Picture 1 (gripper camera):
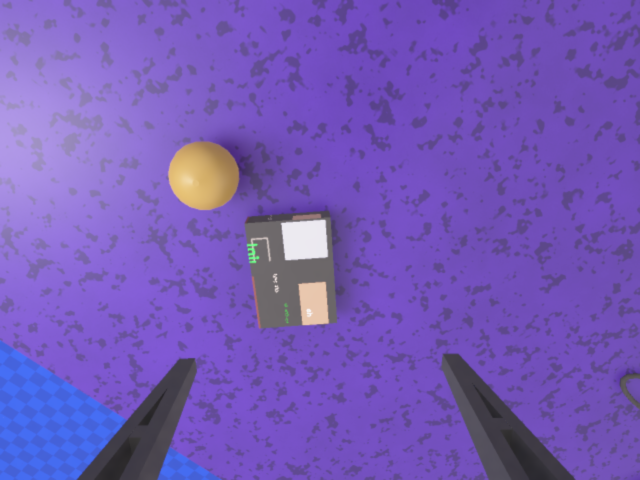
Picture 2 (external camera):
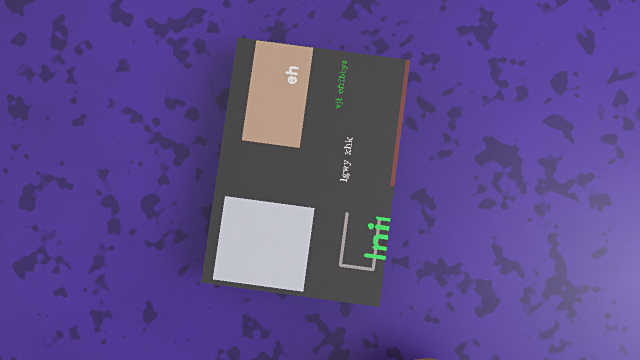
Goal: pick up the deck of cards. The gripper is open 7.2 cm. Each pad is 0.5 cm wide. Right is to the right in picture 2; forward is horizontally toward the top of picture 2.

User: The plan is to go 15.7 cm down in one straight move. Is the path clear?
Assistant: Yes
